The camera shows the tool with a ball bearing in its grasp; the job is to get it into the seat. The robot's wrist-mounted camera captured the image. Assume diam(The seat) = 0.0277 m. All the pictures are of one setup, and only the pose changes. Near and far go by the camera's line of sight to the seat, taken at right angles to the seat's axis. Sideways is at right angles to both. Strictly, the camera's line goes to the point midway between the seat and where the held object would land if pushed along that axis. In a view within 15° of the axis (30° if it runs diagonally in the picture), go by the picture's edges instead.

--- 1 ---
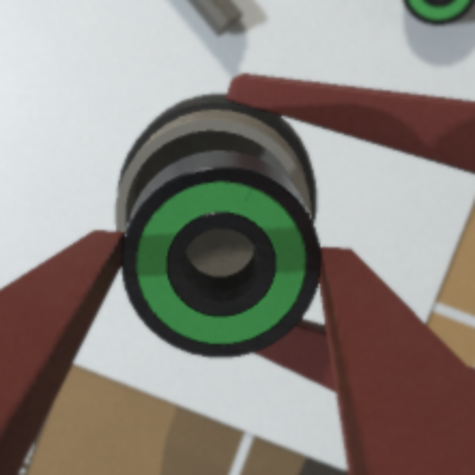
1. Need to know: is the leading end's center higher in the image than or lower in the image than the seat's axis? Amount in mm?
1.0 mm lower
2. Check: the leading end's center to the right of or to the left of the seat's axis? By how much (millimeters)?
1.7 mm right
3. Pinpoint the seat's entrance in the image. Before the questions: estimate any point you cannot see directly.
(212,218)

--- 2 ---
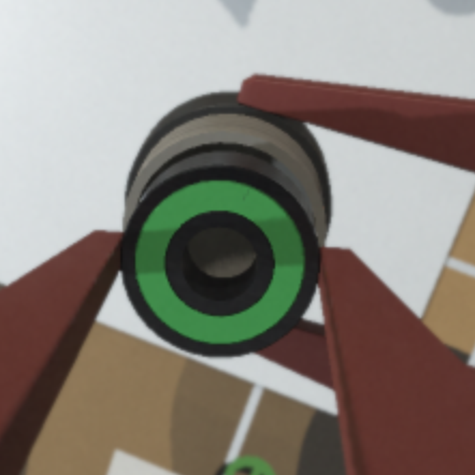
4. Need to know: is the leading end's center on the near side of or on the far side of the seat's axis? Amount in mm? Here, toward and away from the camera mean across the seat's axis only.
0.0 mm
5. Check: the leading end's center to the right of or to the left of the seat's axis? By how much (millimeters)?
0.2 mm right
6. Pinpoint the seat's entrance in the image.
(223,231)

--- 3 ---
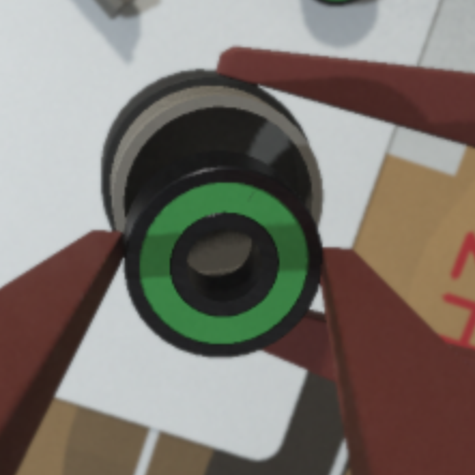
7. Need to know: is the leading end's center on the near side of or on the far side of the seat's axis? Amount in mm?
5.2 mm to the far side
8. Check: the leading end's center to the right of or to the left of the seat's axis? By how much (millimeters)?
3.0 mm left
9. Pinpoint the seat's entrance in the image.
(218,201)

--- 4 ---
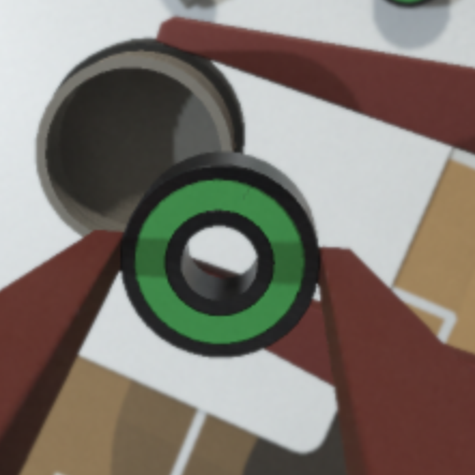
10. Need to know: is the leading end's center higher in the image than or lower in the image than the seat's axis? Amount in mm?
10.7 mm lower
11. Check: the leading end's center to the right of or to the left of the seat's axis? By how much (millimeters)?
14.7 mm right
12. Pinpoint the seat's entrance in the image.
(133,157)

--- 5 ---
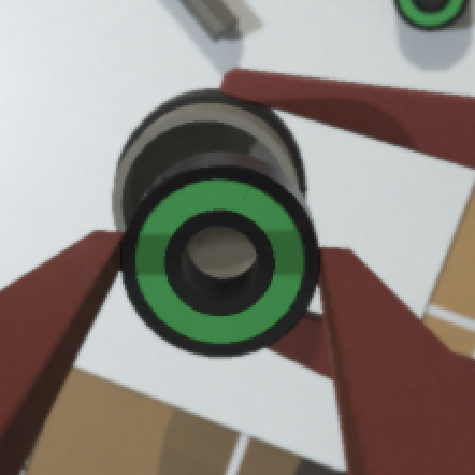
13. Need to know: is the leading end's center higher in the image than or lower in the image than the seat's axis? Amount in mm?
2.0 mm lower
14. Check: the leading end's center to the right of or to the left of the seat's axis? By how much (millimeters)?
3.6 mm right
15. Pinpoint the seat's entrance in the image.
(205,205)

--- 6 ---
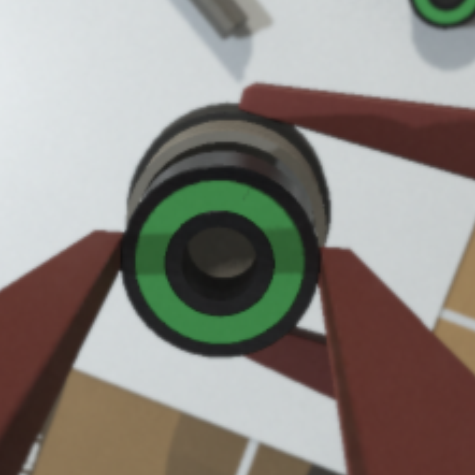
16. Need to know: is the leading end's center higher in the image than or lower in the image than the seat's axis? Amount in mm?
0.0 mm
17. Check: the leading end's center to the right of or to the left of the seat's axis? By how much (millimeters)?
0.0 mm
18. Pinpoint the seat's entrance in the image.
(225,230)

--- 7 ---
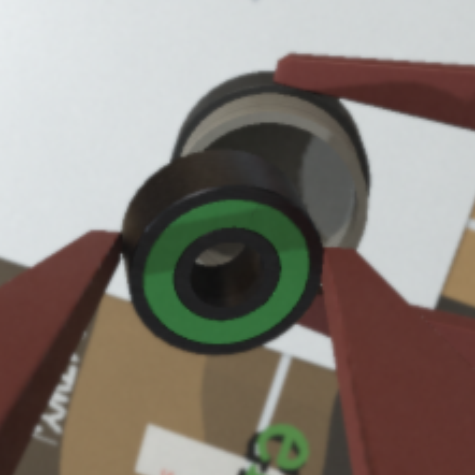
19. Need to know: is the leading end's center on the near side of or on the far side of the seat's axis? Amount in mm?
0.5 mm to the far side
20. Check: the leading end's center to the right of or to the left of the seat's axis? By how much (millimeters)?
7.9 mm left
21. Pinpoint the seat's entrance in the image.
(268,209)

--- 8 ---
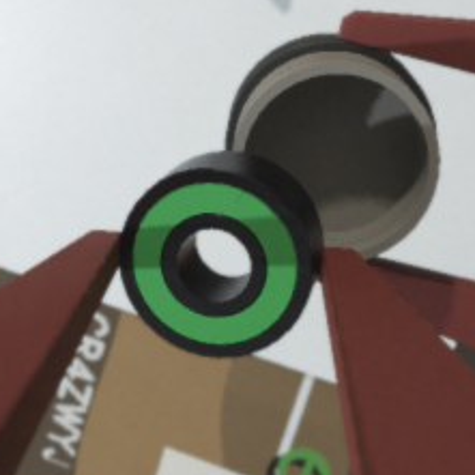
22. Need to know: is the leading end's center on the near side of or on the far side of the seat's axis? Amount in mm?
9.0 mm to the far side
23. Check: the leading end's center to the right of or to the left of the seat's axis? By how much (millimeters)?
15.8 mm left
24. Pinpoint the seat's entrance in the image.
(335,166)
